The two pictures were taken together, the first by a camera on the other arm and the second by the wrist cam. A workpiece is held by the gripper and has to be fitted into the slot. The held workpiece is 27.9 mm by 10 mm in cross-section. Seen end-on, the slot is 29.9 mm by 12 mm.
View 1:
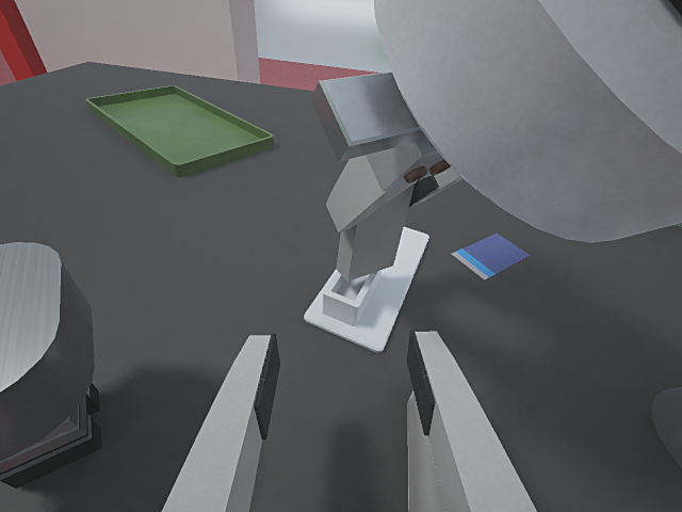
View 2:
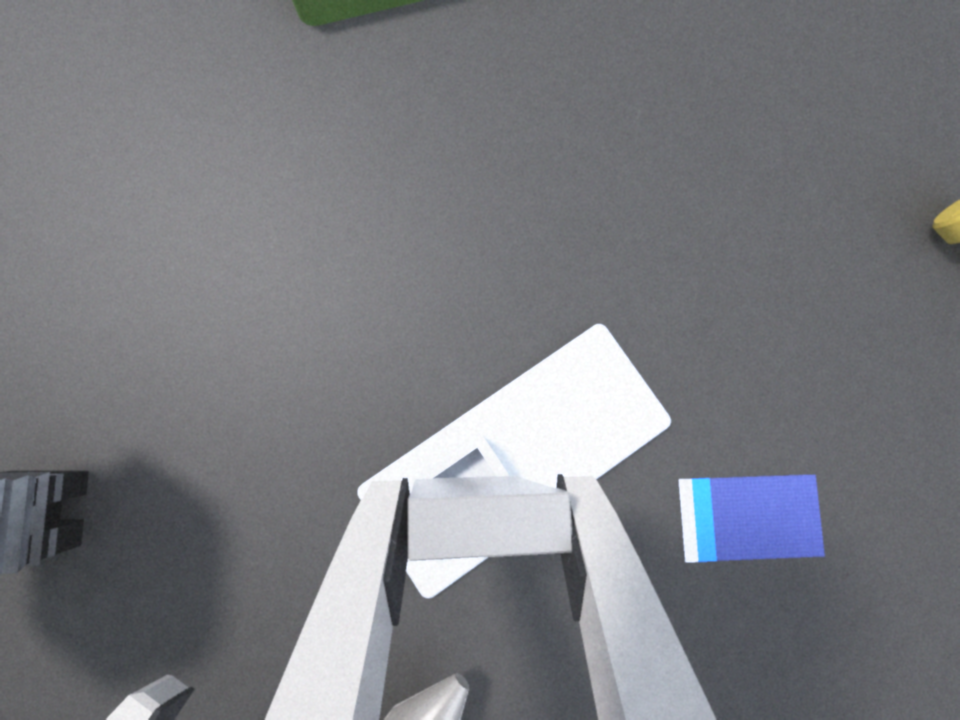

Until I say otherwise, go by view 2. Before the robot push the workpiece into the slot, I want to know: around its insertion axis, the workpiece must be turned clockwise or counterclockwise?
Counterclockwise

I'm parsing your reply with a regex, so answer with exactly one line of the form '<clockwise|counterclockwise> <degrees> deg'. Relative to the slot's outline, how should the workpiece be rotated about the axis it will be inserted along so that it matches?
counterclockwise 33 deg

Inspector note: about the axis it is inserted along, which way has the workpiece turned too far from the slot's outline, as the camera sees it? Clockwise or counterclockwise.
clockwise

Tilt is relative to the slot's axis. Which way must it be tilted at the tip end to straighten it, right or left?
right

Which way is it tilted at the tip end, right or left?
left

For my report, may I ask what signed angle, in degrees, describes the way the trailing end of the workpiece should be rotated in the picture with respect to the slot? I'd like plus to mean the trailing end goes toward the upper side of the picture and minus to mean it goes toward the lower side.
-4°

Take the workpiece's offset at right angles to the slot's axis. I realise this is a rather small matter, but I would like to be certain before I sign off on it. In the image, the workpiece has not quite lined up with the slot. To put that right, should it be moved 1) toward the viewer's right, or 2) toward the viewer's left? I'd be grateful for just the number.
2

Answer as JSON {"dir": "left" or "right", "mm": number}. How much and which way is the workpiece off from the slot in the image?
{"dir": "right", "mm": 5.8}
